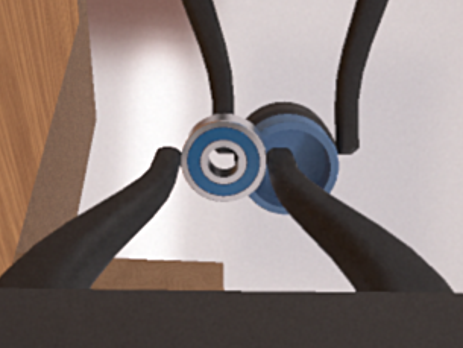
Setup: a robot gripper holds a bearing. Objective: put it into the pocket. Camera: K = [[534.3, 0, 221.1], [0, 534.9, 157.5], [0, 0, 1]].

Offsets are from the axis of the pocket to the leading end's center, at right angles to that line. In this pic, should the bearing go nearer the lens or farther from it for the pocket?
Farther

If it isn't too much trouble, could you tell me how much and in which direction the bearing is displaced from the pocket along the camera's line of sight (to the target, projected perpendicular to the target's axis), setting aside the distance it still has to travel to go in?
9.7 mm toward the camera
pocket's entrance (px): (289, 169)
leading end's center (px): (224, 153)
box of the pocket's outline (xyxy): [248, 129, 330, 207]
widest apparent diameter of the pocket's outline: 83 px
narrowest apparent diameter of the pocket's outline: 77 px
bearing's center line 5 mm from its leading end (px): (223, 158)
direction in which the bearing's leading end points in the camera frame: [0.04, -0.32, 0.95]
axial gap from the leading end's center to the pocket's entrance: 0.9 mm
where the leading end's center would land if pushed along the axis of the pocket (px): (224, 153)
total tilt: 2 degrees
